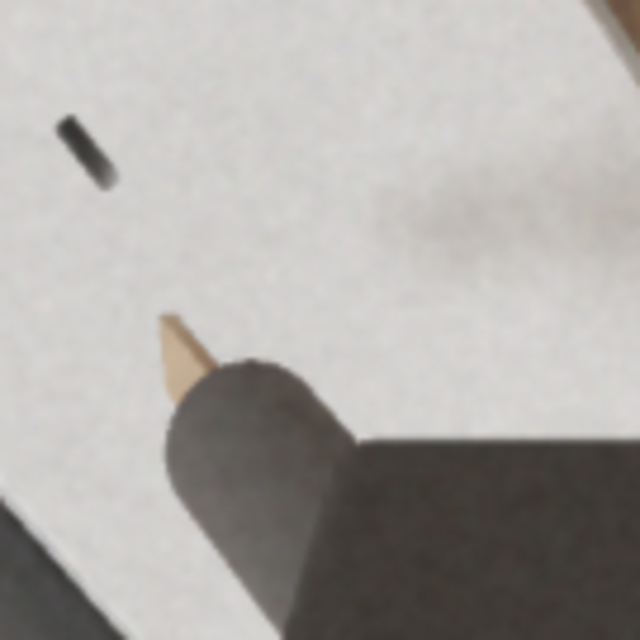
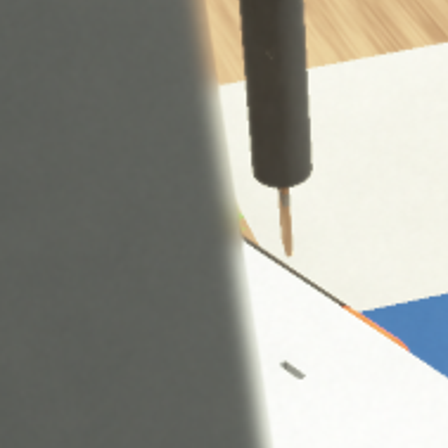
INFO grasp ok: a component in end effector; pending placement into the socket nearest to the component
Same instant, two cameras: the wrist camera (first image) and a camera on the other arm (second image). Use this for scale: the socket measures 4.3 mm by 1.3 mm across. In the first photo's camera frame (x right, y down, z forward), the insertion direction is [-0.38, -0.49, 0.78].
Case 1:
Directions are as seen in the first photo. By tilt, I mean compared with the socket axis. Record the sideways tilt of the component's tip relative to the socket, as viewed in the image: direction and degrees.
Left, 2°
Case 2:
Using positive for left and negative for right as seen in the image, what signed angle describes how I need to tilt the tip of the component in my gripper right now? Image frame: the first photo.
-2°
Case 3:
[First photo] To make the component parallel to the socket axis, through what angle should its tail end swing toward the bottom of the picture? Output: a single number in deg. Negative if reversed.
+2
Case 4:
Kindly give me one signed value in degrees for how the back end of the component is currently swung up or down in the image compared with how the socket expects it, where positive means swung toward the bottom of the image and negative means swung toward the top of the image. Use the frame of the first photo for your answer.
-2°
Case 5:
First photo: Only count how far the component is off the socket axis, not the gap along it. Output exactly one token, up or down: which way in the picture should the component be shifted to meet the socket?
up
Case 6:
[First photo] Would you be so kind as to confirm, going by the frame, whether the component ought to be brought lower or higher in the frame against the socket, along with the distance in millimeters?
Higher, 3.4 mm
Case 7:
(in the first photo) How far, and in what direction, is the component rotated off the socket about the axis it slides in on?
31 degrees clockwise
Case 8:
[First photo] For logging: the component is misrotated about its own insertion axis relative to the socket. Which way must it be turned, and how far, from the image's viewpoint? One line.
counterclockwise 31 degrees
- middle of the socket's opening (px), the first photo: [87, 153]
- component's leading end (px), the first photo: [171, 353]
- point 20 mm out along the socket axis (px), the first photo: [185, 305]
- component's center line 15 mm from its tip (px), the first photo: [268, 473]
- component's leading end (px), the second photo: [287, 247]
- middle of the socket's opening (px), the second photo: [292, 370]
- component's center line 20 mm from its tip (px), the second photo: [278, 113]
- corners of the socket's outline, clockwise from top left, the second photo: [277, 364], [285, 359], [307, 376], [299, 380]
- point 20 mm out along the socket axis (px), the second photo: [289, 243]
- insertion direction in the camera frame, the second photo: [0.07, 0.81, 0.58]
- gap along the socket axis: 16.9 mm
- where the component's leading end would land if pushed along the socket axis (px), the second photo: [289, 353]
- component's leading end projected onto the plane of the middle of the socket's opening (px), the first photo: [90, 222]
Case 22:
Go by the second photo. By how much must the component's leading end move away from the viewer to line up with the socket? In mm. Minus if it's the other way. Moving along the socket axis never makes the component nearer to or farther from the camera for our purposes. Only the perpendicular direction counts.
-3.4
